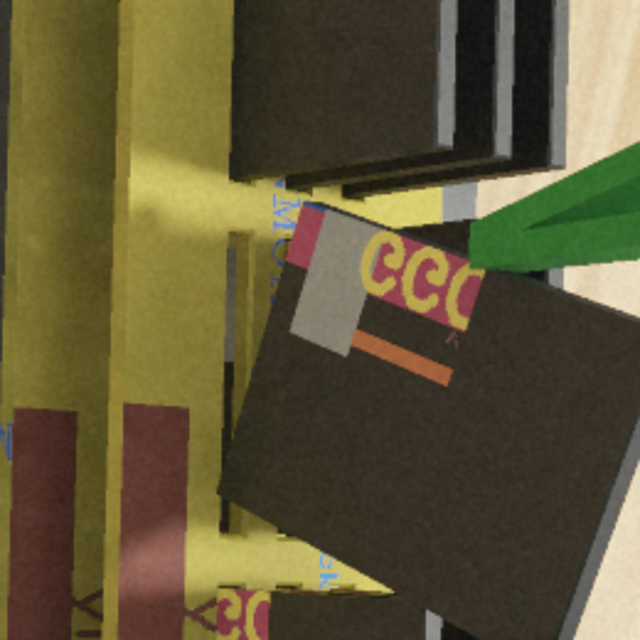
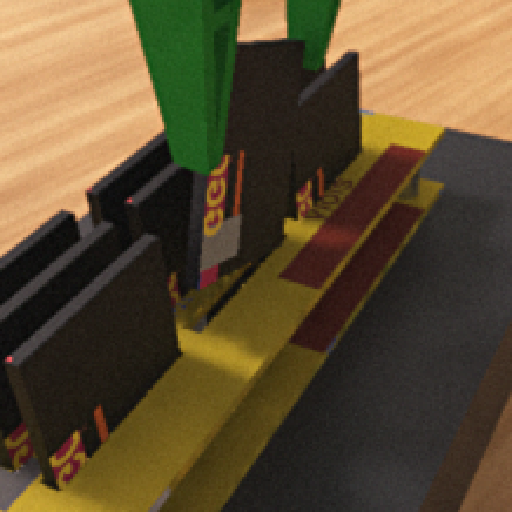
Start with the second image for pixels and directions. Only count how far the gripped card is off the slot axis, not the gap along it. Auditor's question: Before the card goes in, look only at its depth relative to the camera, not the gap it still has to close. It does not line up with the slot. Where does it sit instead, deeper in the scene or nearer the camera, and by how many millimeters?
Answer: Nearer the camera, 2.9 mm
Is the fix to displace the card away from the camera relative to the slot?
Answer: Yes
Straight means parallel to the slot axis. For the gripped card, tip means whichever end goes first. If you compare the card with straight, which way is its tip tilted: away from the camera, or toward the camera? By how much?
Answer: Toward the camera, 18 degrees
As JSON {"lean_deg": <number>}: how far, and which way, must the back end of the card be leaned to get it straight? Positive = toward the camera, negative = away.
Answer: {"lean_deg": 18}
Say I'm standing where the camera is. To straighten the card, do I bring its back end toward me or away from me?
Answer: Toward
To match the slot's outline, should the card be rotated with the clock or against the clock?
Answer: with
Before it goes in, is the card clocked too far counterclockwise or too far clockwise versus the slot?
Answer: counterclockwise
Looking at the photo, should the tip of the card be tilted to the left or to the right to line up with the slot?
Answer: To the right.
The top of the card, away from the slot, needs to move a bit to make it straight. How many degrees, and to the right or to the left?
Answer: 12° to the left
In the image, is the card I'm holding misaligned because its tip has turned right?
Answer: No
